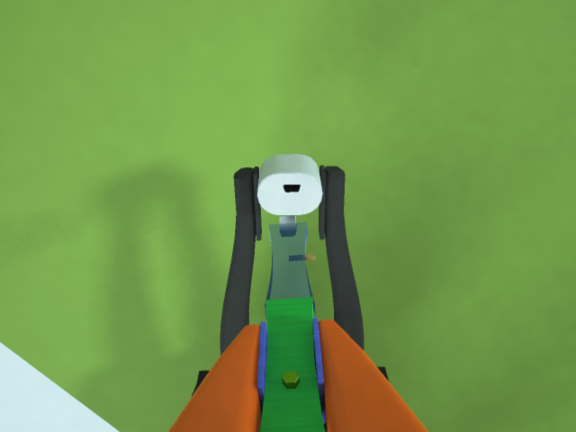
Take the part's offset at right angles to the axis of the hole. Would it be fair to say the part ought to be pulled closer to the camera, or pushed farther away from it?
pulled
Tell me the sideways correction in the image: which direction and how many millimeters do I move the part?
Right, 1.8 mm
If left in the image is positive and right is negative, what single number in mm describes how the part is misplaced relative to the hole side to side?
+1.8 mm
